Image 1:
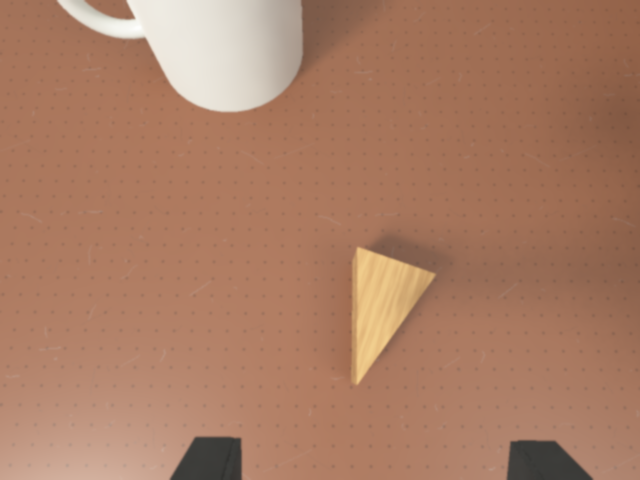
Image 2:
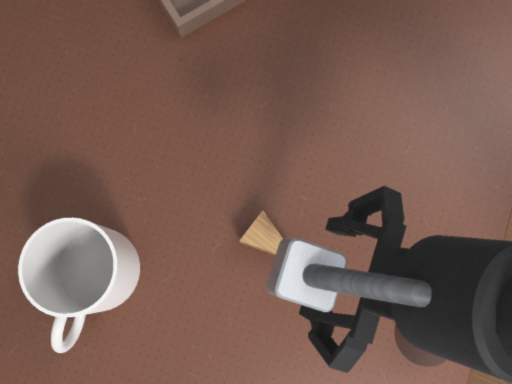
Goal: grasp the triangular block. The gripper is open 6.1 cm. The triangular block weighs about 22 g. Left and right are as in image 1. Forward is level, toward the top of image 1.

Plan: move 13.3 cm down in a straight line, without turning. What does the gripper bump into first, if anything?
The table
